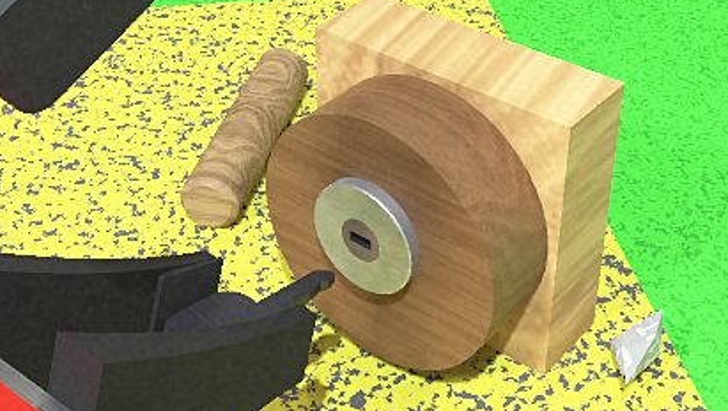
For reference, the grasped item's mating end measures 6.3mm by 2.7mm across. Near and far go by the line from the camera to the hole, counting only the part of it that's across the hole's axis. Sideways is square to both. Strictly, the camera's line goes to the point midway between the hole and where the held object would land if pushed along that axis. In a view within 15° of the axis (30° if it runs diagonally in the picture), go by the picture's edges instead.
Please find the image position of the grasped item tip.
[332, 276]

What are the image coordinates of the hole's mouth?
[360, 240]

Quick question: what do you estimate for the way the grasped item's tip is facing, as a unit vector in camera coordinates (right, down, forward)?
[0.73, -0.30, 0.62]

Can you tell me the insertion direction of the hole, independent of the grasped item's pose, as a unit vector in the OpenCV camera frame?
[0.64, -0.39, 0.66]

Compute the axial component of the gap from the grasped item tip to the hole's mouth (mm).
14.8

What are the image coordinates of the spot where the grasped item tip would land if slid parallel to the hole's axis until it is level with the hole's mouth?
[370, 246]

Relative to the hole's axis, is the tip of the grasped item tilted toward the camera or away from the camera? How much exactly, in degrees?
1.5 degrees toward

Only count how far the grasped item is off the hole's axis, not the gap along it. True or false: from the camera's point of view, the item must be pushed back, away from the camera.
True

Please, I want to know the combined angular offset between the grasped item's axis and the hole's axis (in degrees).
7.7
